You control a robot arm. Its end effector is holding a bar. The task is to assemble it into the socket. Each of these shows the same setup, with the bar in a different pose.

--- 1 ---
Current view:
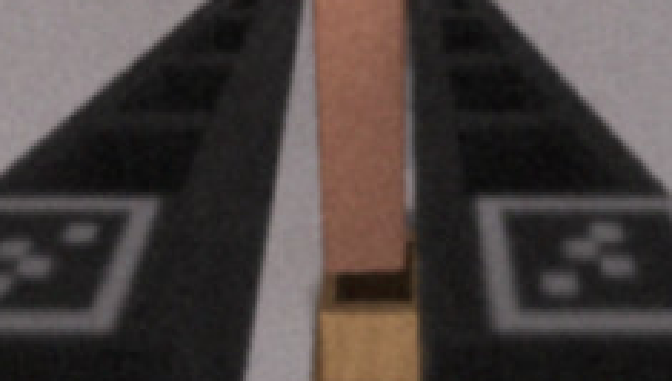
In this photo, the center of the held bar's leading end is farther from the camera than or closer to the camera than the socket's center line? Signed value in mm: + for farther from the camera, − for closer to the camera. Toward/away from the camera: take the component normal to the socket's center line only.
-4
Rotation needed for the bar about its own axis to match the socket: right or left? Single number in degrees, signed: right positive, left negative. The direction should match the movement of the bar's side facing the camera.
-3.5
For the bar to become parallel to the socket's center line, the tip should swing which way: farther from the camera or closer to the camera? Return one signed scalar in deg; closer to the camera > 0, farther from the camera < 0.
-0.1
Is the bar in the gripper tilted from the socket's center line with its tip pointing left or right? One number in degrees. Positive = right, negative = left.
0.0
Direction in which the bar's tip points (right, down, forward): [0.00, 0.86, 0.51]

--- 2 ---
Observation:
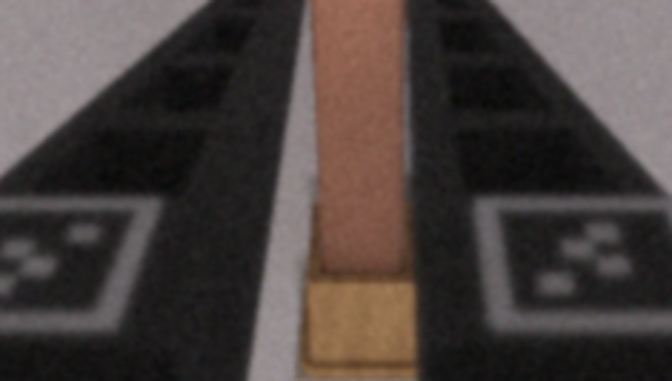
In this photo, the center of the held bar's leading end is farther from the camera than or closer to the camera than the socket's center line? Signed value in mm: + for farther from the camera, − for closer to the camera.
0
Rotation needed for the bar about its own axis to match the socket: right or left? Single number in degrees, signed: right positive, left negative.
0.0
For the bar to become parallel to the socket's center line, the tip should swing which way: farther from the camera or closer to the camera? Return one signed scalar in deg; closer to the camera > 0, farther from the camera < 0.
0.0
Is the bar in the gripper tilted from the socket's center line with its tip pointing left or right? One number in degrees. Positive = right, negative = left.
0.0
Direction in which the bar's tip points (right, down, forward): [0.00, 0.86, 0.51]

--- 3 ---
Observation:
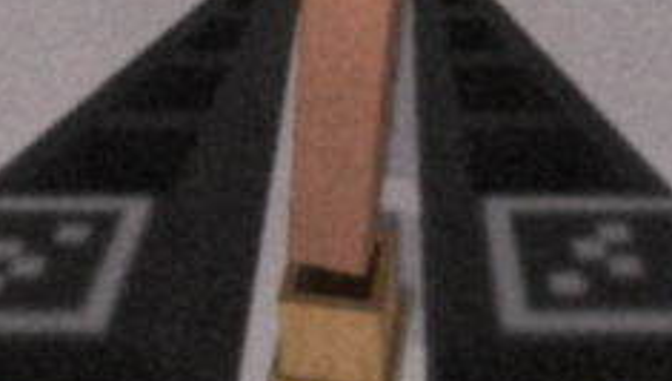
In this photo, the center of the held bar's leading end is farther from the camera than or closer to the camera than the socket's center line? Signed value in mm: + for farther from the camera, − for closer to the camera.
-3
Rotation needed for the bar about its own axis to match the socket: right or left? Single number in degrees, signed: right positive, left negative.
2.2
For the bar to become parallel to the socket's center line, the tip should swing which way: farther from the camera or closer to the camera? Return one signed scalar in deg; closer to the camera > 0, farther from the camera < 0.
0.8
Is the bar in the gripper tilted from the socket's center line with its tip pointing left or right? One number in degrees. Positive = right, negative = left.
-5.1
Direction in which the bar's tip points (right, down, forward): [-0.09, 0.85, 0.52]

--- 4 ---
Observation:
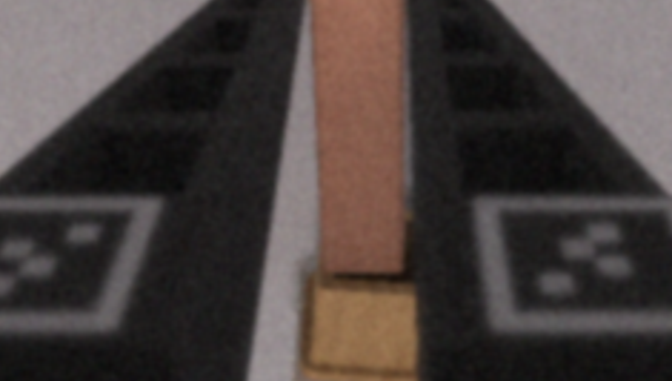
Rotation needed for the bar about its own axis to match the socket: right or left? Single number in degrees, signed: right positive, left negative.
0.5
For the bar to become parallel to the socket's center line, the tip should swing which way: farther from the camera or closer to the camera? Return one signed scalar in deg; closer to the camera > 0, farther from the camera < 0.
-0.5
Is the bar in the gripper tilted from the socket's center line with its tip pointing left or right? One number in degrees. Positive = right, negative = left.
6.1
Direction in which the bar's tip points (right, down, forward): [0.00, 0.86, 0.51]

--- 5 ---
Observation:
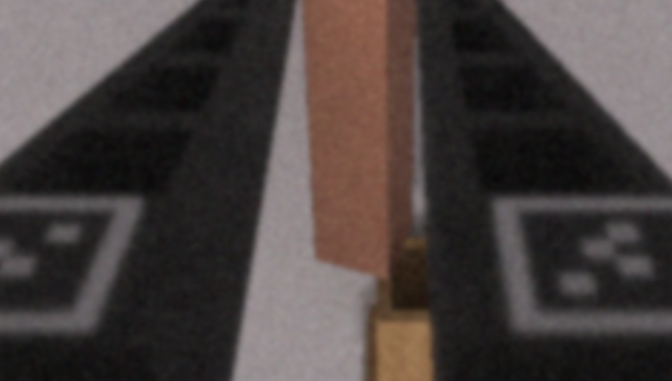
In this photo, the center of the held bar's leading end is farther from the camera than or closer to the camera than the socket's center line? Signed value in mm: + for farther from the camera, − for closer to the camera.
1
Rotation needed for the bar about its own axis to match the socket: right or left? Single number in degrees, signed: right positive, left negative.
18.7
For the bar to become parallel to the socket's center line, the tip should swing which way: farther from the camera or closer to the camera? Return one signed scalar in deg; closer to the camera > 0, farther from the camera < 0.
-0.4
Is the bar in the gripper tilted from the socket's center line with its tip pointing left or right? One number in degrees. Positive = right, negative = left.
0.0
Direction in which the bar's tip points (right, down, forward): [0.00, 0.86, 0.51]

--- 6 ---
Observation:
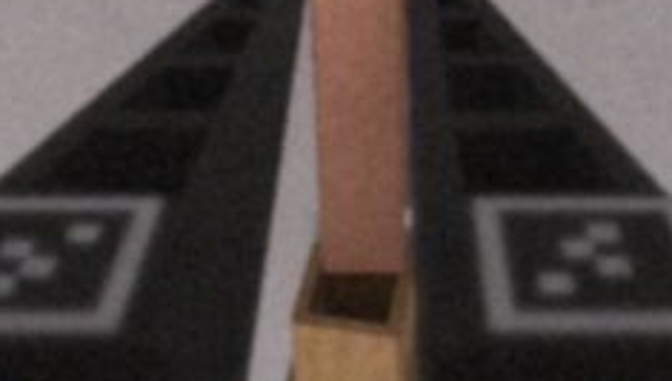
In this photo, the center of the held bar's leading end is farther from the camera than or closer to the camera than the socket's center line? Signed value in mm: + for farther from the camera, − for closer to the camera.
5
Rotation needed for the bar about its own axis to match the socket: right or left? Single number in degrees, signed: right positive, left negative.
-10.0
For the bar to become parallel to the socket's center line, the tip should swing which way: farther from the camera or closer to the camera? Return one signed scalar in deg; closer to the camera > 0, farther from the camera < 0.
0.0
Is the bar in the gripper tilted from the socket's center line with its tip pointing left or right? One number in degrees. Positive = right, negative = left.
0.0
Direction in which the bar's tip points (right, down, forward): [0.00, 0.86, 0.51]
